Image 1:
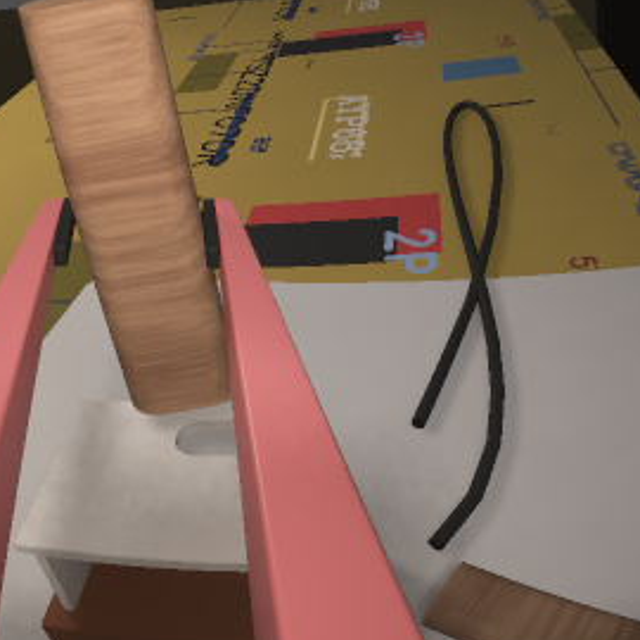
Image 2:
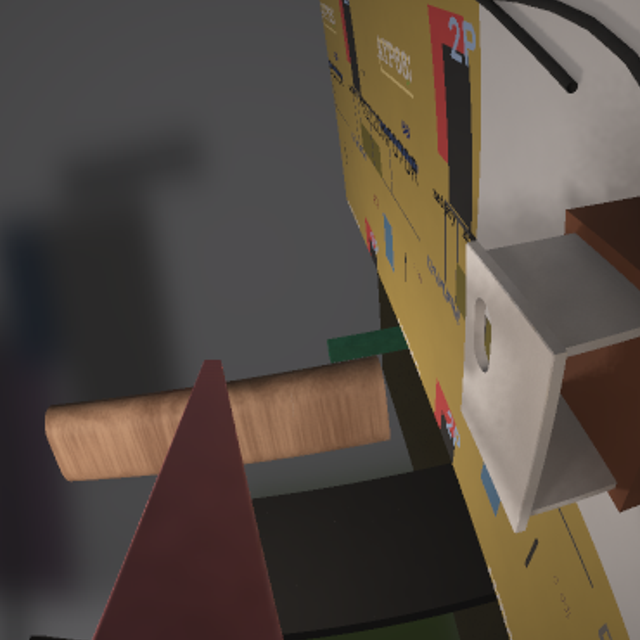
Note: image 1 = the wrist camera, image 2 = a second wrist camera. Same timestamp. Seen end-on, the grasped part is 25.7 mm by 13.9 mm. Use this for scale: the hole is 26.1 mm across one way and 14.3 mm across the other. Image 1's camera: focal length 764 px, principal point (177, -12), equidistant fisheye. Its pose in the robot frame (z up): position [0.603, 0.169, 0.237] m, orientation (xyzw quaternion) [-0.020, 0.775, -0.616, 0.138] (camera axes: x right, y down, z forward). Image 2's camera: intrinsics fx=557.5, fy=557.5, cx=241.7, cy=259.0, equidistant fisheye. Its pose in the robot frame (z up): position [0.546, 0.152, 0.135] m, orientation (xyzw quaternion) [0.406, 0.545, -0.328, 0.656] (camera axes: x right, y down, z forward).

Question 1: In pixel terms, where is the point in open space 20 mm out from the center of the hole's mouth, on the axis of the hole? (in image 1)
(208, 388)
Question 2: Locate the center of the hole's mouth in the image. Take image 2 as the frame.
(482, 335)
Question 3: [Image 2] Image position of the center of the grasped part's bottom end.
(383, 398)
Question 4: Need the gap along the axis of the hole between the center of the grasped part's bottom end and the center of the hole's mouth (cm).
3.67 cm
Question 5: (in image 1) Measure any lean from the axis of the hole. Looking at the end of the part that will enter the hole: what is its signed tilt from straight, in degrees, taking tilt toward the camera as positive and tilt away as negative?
2°
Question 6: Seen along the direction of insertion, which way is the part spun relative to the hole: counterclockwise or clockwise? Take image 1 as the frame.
It's spun counterclockwise.
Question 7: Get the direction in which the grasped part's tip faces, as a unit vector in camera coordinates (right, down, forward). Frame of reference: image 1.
[0.21, 0.96, 0.18]
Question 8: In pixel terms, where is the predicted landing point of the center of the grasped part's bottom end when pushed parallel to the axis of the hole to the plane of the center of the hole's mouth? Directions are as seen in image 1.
(212, 488)
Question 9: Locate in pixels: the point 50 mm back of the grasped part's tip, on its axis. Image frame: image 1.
(136, 210)
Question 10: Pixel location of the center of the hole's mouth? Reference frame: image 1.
(220, 437)
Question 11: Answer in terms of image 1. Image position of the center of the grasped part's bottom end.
(186, 391)
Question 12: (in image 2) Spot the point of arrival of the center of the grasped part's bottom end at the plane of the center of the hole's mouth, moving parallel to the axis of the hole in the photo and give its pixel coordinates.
(505, 371)
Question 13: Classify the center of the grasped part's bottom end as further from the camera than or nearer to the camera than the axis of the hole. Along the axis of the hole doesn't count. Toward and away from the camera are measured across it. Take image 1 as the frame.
Nearer
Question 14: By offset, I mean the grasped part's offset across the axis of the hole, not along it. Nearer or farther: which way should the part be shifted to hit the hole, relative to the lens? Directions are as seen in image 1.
Farther
